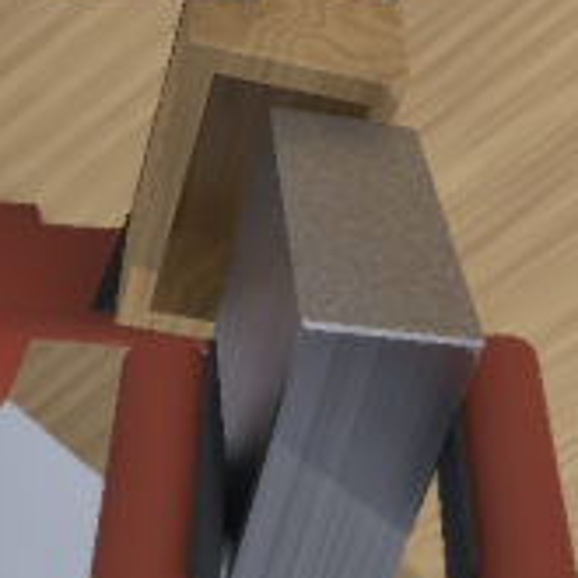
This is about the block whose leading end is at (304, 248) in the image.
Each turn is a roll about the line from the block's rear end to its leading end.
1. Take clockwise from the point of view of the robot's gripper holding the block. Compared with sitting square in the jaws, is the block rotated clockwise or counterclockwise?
Clockwise
